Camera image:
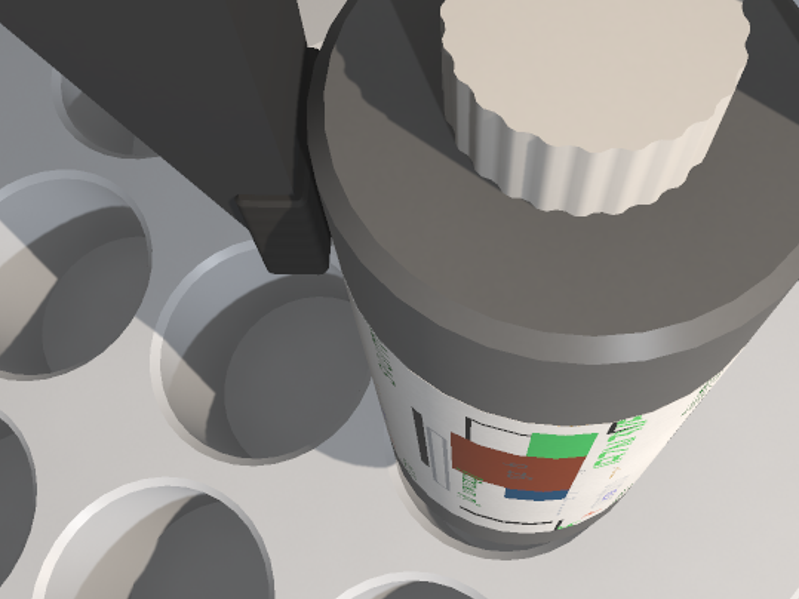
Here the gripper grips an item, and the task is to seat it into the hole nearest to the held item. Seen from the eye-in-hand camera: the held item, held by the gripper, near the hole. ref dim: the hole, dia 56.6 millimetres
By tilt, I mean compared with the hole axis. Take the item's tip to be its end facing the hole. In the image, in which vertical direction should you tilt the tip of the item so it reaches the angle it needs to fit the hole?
Up

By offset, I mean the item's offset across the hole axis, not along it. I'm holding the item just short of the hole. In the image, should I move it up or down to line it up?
up

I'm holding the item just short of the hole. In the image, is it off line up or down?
down

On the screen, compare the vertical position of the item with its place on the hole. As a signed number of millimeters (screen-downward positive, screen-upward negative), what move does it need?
-1 mm

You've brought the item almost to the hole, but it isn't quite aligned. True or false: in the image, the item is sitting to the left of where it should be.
False

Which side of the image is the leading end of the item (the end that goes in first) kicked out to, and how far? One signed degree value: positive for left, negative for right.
6°

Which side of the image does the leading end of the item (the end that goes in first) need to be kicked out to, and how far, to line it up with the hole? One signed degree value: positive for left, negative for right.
-6°
